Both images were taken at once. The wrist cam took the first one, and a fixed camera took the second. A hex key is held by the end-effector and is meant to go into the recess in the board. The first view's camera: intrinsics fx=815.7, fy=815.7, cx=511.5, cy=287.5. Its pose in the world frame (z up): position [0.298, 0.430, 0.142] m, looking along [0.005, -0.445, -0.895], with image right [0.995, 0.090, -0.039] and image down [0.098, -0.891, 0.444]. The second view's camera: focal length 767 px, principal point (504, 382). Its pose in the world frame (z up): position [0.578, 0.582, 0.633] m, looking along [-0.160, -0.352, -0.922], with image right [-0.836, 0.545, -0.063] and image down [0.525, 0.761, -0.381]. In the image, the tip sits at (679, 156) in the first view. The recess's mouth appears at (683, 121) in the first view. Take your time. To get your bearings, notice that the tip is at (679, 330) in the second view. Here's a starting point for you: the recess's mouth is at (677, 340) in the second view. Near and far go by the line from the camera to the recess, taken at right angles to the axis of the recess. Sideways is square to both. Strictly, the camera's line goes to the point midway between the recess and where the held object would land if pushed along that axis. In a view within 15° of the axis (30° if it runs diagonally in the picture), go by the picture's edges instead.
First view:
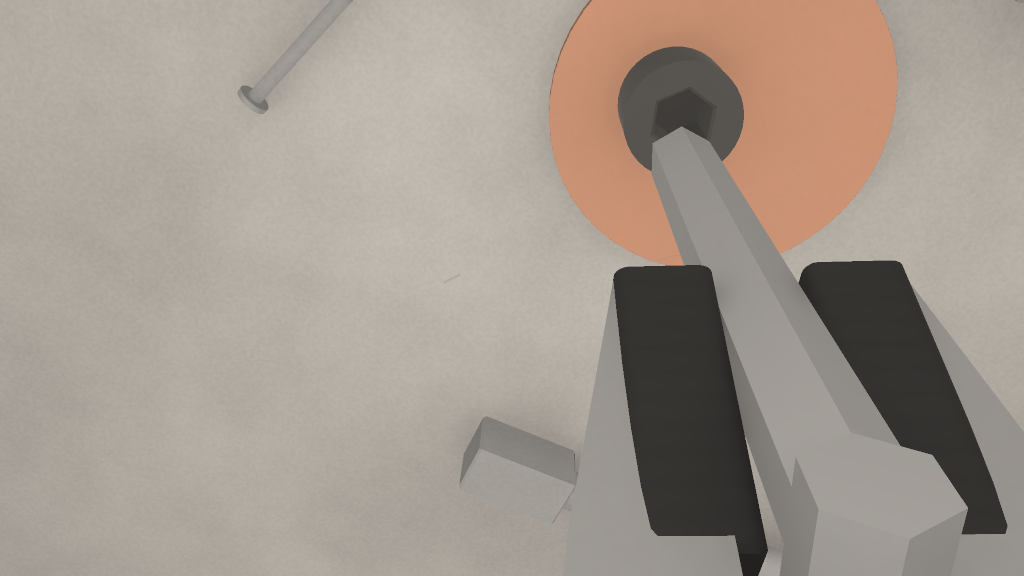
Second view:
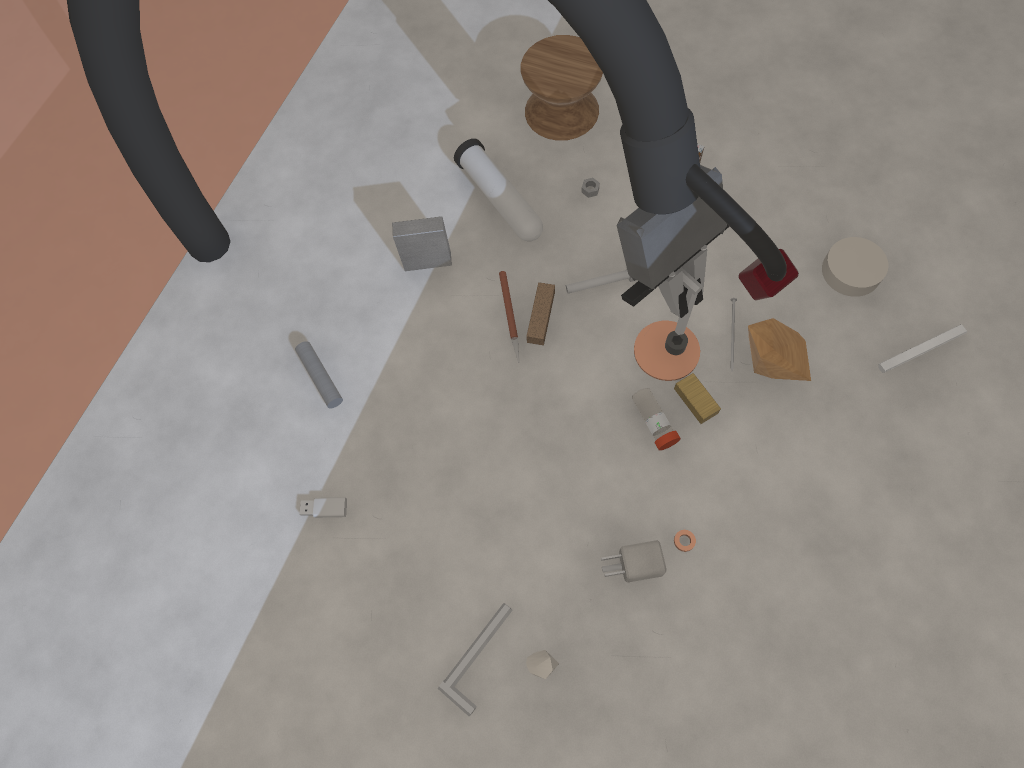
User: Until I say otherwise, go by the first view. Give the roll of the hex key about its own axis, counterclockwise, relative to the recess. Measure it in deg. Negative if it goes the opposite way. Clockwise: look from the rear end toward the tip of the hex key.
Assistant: 8

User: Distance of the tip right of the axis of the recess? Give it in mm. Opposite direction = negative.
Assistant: -2.9

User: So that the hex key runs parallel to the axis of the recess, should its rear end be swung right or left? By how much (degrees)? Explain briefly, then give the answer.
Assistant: Tip at (679, 156)
50 mm back along its center line: (760, 325)
If it were straight, that would be at (760, 325)
The difference has a component of 0.0 px left
At about 11.58 px/mm, that's 0.0 / 11.58 = 0.0 mm
Its rear end leans asin(0.0 / 50) = 0° that way
Answer: 0°

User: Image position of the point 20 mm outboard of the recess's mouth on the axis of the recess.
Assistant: (705, 160)

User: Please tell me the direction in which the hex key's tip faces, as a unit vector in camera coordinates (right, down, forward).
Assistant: [0.04, -0.44, 0.90]

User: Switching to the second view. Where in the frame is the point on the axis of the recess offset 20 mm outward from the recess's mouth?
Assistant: (680, 329)

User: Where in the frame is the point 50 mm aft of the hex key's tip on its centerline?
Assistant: (688, 303)

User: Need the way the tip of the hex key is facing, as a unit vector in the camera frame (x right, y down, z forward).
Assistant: [0.06, 0.38, 0.92]

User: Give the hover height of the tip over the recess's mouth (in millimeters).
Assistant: 12.5 mm

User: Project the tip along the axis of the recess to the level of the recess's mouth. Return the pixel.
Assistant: (677, 337)

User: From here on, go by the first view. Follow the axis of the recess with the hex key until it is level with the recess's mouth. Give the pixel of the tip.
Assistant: (668, 133)
